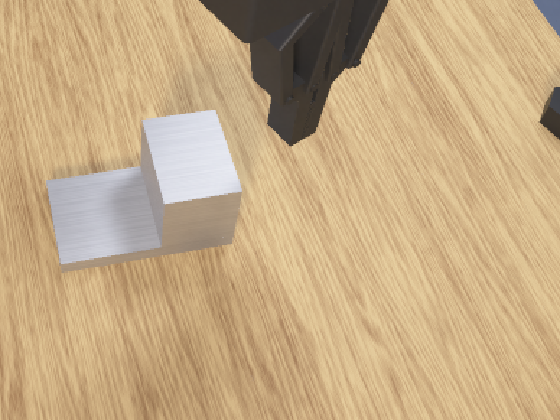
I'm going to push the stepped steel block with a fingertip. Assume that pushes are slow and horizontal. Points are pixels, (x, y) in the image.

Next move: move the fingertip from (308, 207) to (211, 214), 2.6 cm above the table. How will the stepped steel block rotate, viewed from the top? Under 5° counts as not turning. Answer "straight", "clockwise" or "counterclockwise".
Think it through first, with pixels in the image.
In the image, it goes mostly left.
The center of mass is at (170, 189).
The push's line passes below the center of mass.
Pushing left, below the center of mass, turns it clockwise.
Answer: clockwise
